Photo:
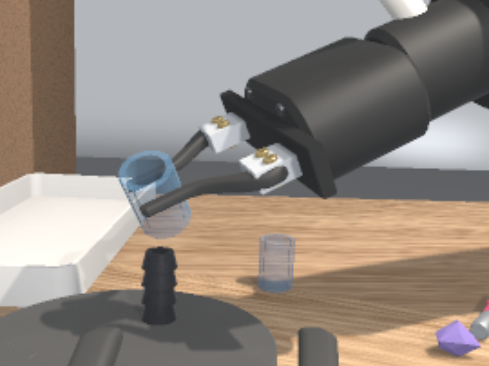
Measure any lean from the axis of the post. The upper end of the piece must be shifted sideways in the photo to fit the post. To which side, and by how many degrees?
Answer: Right, 15°

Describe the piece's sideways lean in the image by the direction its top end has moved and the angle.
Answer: Left, 15°

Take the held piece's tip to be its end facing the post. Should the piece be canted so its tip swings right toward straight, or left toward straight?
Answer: Left

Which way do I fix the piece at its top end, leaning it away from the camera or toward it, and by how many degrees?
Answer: Away from the camera, 36°

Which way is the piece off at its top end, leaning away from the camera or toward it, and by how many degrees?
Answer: Toward the camera, 36°

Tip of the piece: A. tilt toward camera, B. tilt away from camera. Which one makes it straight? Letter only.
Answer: A

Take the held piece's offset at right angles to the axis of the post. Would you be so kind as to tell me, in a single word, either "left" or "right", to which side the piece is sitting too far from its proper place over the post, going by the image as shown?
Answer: right

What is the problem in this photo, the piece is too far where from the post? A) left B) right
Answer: B
